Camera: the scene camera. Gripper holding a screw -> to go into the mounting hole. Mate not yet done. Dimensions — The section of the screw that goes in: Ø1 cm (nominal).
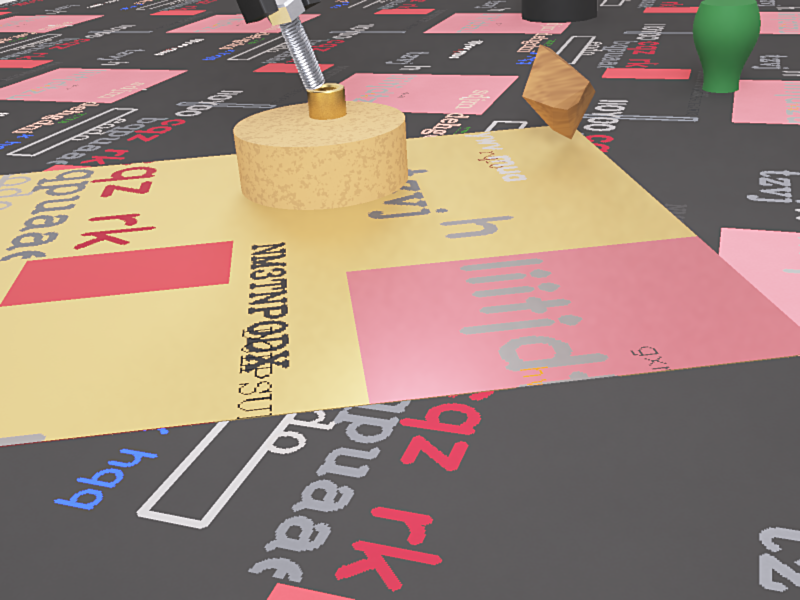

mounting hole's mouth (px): (325, 87)
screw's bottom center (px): (315, 84)
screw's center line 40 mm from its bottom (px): (282, 5)
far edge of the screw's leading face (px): (314, 79)
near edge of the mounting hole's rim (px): (325, 90)
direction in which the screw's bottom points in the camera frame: [0.30, 0.70, 0.65]
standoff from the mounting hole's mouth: 2.9 mm
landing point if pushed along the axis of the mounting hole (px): (315, 90)

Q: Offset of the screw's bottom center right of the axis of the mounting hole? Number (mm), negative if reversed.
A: -4.6

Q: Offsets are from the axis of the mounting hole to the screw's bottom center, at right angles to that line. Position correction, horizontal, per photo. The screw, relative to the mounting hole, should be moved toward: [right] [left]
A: Right

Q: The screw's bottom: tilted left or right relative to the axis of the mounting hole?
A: right

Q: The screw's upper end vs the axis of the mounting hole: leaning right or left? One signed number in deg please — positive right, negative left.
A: -16

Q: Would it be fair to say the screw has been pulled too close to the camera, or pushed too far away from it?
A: pulled

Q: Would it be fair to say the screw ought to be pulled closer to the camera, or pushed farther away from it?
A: pushed

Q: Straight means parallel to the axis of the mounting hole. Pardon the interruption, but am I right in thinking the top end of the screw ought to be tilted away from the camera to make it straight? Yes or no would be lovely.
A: Yes
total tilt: 22°
